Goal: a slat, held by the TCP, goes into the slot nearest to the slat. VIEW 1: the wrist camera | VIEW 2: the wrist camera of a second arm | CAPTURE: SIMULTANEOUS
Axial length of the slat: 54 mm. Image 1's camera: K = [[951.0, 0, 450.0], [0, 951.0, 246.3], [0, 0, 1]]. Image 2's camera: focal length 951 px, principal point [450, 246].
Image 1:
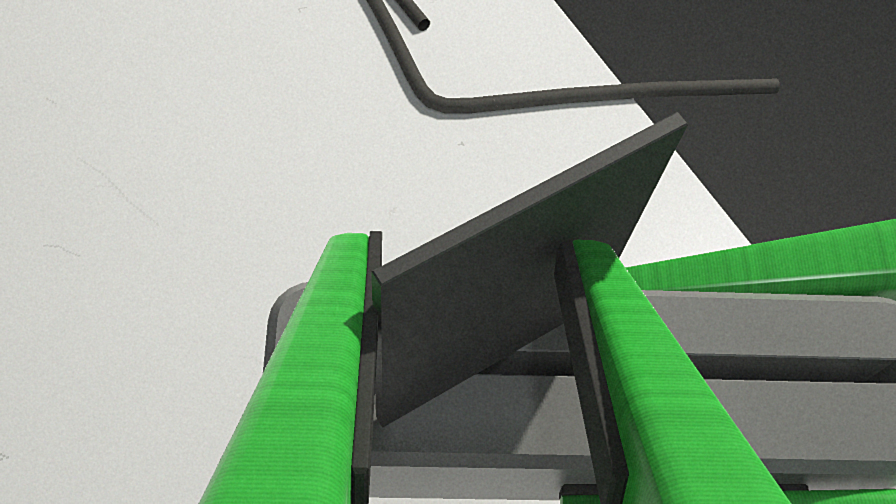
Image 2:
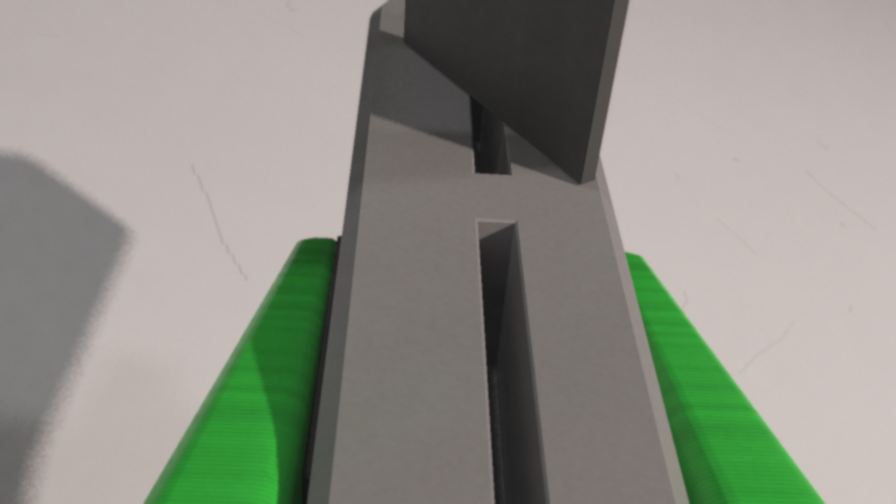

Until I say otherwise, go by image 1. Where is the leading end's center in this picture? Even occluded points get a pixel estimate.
[489, 359]
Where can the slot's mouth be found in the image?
[454, 361]
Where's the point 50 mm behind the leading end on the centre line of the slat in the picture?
[532, 210]
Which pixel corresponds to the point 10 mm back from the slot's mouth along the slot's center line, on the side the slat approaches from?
[459, 338]
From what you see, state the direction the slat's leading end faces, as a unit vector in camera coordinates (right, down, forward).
[-0.06, 0.44, 0.90]
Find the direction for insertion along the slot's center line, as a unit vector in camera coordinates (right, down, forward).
[-0.06, 0.44, 0.90]
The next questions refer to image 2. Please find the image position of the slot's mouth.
[484, 85]
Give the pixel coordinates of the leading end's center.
[489, 105]
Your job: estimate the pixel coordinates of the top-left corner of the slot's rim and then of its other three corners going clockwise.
[465, 17], [492, 19], [509, 174], [474, 172]
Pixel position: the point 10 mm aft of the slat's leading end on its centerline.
[496, 32]
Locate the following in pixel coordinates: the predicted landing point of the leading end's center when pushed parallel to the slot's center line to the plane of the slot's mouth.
[488, 106]
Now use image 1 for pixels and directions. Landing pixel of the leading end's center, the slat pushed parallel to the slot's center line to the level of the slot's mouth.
[489, 359]
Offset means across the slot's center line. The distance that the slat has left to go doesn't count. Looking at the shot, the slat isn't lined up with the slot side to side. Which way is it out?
Right
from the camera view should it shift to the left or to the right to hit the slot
to the left
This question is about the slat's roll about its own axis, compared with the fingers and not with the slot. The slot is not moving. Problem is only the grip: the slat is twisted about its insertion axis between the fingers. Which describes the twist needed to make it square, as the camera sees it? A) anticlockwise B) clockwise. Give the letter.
B
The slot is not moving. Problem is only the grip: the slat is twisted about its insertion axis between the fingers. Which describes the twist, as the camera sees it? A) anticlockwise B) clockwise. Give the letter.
A
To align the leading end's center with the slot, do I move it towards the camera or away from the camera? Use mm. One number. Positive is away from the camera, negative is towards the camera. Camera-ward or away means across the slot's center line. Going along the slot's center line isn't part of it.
-1.6
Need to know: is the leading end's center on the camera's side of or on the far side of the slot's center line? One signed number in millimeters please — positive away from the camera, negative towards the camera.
1.6
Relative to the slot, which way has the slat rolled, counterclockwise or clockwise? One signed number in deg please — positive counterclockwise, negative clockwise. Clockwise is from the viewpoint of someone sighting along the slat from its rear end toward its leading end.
32
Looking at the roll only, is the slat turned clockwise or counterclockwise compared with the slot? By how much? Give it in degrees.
counterclockwise, 32 degrees
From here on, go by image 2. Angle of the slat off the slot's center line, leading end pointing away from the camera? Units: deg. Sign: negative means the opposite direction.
0
